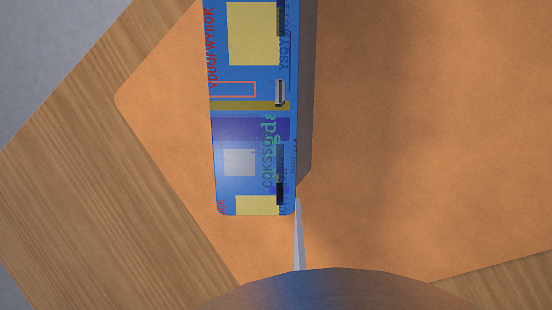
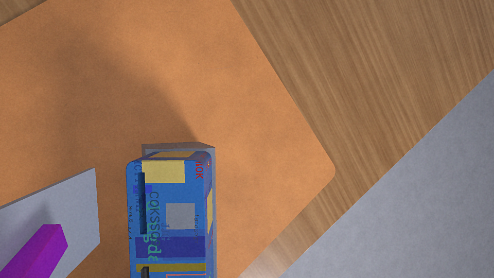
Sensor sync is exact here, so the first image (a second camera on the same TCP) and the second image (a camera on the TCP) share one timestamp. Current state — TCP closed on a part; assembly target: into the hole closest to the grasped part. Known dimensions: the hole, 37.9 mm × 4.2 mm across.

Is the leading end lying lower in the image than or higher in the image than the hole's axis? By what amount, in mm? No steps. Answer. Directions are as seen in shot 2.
higher, 11.6 mm

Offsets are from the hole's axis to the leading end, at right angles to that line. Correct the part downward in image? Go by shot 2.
Yes

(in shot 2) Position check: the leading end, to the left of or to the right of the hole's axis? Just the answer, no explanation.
left

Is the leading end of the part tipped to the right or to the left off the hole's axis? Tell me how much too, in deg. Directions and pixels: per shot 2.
left, 2°

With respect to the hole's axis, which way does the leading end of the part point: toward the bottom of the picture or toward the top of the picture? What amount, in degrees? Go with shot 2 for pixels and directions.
up, 2°
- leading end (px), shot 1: (296, 232)
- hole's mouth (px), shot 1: (280, 175)
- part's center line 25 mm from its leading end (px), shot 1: (298, 267)
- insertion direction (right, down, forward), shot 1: [0.00, -0.34, 0.94]
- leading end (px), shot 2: (95, 205)
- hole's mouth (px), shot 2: (142, 203)
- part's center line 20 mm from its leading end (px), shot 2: (71, 223)
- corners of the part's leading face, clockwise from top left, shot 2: (90, 167), (95, 167), (100, 242), (95, 242)
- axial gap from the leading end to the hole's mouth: 39.5 mm
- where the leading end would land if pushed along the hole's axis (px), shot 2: (129, 184)
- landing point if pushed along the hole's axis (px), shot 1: (292, 194)

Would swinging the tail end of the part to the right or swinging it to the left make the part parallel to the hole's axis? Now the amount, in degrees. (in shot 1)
right, 2°

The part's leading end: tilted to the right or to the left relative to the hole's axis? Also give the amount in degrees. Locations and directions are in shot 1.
right, 2°
